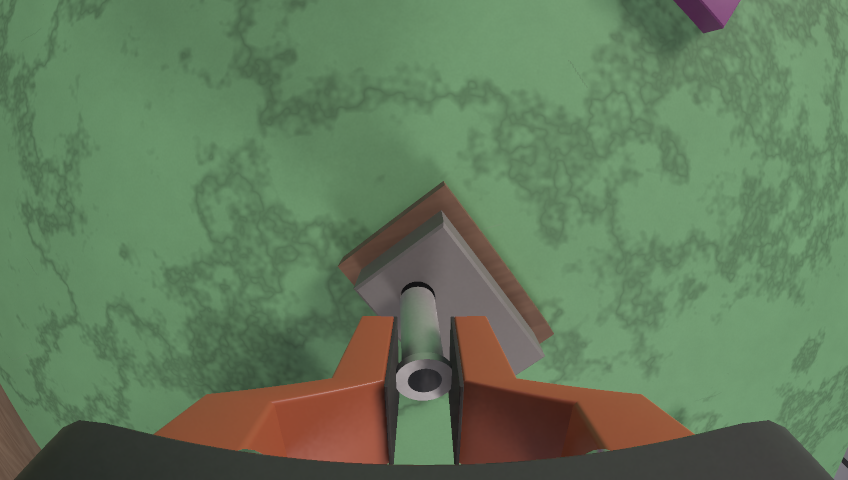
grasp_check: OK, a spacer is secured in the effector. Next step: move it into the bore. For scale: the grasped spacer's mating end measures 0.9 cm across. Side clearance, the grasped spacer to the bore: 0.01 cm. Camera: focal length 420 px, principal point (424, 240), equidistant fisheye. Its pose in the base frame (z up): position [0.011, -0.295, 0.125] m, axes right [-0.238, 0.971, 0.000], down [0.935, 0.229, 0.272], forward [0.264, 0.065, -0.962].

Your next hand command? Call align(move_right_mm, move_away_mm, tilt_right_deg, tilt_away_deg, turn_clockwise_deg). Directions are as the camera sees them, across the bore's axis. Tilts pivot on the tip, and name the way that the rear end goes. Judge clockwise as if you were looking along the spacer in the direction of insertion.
align(0.1, 0.0, -4, -11, 0)
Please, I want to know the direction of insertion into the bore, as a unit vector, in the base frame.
[0.00, 0.00, -1.00]
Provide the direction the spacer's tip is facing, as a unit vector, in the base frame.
[-0.17, -0.11, -0.98]
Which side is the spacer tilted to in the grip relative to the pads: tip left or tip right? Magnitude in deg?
left, 4 deg
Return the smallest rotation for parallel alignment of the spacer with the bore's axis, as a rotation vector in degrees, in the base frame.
[6, -10, 0]
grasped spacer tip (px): (417, 301)
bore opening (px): (417, 297)
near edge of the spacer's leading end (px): (418, 286)
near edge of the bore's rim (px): (418, 281)
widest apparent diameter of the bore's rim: 35 px
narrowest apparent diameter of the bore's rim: 32 px
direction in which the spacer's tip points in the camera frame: [-0.07, -0.45, 0.89]
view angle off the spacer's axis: 35 deg
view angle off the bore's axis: 24 deg
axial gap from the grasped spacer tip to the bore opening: 2.3 mm
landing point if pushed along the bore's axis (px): (417, 297)
